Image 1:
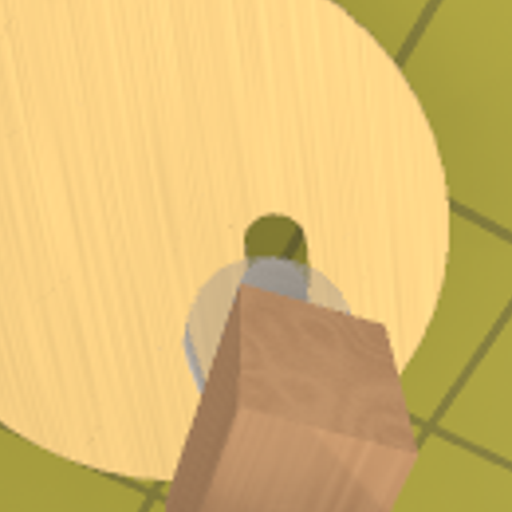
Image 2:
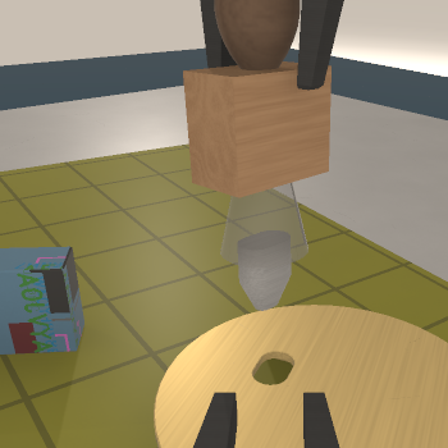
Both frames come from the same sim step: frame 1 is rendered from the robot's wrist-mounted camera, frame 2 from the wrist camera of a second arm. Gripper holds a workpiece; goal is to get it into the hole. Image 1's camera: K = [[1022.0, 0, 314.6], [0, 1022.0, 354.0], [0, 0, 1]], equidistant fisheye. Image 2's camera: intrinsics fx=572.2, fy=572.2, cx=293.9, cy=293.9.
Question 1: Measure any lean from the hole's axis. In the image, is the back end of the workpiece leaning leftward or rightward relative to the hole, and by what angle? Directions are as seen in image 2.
Leftward, 3°
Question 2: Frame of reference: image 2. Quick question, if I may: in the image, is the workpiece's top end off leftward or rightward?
It is off 3° leftward.
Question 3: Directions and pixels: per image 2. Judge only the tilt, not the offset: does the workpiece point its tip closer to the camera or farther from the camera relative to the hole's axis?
closer
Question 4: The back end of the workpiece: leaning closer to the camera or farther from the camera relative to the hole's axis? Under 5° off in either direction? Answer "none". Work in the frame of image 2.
none
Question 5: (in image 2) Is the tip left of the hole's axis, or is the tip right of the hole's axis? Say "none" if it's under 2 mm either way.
left
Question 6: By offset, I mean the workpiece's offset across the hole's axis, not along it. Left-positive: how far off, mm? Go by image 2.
2.9 mm
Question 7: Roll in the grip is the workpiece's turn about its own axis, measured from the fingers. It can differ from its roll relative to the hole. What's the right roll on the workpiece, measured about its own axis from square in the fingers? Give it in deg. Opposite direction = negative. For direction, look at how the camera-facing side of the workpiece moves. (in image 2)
-19
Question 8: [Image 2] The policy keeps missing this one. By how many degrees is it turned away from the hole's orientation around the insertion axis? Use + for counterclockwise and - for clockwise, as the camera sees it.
-26°
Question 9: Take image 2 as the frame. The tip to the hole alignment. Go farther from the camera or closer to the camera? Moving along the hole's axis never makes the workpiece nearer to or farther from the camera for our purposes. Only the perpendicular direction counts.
farther
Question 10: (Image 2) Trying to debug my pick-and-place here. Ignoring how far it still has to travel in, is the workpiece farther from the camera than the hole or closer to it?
Closer
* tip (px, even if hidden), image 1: (265, 283)
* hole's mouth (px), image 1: (276, 260)
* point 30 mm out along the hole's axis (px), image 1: (267, 336)
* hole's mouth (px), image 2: (273, 367)
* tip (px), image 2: (266, 305)
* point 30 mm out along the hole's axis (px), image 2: (277, 284)
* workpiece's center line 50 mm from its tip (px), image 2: (261, 121)
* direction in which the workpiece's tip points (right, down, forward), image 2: [0.00, 0.89, 0.46]
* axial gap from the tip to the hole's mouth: 27.1 mm
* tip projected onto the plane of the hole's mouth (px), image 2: (264, 381)
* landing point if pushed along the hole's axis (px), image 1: (274, 220)
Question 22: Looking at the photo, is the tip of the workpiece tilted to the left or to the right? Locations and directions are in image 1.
To the left.
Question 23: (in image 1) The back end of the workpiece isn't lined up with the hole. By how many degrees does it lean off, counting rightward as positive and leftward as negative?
+4°
